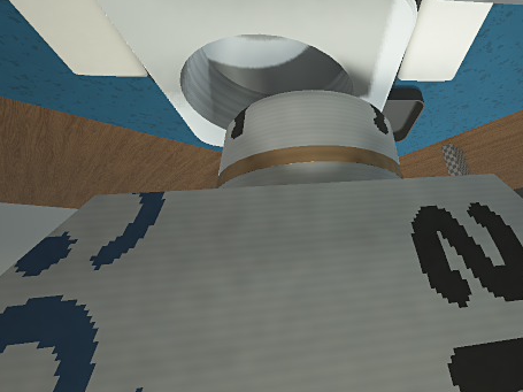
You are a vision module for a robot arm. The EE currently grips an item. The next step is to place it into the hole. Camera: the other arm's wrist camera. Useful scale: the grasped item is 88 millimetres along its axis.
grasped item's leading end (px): (312, 137)
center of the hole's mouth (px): (273, 100)
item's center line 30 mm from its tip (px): (318, 343)
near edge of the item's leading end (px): (320, 90)
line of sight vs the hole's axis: 53°
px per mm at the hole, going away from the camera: 3.0
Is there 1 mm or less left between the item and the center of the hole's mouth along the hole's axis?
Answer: no
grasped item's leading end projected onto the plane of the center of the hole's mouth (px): (312, 101)
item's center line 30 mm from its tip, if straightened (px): (313, 344)
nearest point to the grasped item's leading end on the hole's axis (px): (270, 137)
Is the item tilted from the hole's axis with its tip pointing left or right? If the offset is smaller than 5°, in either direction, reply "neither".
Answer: neither
